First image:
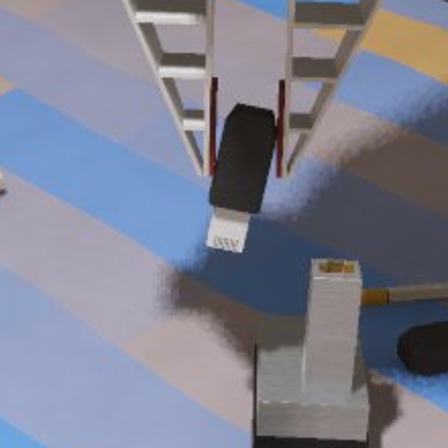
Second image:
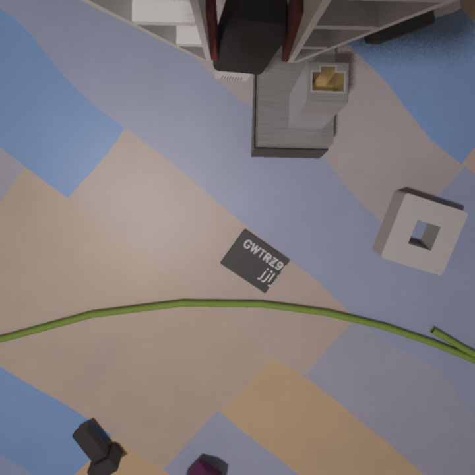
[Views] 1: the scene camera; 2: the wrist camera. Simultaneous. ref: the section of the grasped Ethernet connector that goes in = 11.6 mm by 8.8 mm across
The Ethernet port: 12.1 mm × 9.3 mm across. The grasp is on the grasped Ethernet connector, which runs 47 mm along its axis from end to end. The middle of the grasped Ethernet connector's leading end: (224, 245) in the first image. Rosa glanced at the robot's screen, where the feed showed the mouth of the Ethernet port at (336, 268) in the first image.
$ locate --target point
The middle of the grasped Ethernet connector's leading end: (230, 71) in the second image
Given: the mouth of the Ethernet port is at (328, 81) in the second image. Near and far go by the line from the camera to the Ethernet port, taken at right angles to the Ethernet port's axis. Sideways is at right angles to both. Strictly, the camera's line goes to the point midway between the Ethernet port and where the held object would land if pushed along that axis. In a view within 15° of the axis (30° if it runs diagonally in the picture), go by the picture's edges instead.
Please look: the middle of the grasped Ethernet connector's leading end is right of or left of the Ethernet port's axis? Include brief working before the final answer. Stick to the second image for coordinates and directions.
Tip at (230, 71), Ethernet port at (328, 81)
Gap along the axis ≈ 5.6 mm
Pushed straight in, it lands at (230, 76)
Its miss has a component of 92.4 px left
Scale that way ≈ 2.65 px/mm
Offset = 92.4 / 2.65 = 34.9 mm
Answer: left
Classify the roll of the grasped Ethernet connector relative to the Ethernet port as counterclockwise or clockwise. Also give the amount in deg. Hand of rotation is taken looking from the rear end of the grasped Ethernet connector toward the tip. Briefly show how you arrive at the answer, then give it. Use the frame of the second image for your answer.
Across its tip, its midline runs from (214, 69) to (246, 72)
Matched to the Ethernet port, that would run from (214, 69) to (246, 72)
So it's rolled about 0°
Answer: 0 degrees
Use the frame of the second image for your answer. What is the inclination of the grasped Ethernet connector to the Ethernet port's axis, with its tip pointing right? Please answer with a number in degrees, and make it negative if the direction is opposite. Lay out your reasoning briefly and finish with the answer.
Tip at (230, 71)
30 mm back along its center line: (248, 35)
If it were straight, that would be at (234, 33)
The difference has a component of 13.5 px right
At about 3.42 px/mm, that's 13.5 / 3.42 = 3.9 mm
Its rear end leans asin(3.9 / 30) = 7° that way, so its tip points left
Answer: -7
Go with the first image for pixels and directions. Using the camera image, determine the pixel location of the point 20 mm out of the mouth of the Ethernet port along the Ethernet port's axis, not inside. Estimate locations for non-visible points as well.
(342, 212)
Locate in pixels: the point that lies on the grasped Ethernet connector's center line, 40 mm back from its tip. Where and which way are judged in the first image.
(250, 132)
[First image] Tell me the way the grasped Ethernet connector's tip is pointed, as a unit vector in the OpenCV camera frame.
[-0.23, 0.94, 0.27]
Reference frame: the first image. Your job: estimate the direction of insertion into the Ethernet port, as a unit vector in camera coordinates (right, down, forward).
[-0.09, 0.96, 0.28]
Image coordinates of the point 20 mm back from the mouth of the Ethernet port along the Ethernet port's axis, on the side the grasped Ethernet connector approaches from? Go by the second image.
(343, 61)
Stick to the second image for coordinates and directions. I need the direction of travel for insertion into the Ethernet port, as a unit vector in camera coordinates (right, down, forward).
[-0.05, -0.01, 1.00]
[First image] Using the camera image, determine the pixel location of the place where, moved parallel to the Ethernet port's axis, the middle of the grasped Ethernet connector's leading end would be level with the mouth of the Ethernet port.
(223, 261)
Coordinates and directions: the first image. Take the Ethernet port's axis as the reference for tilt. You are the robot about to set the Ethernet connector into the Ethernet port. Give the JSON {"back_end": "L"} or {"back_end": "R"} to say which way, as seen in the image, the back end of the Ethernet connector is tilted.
{"back_end": "R"}
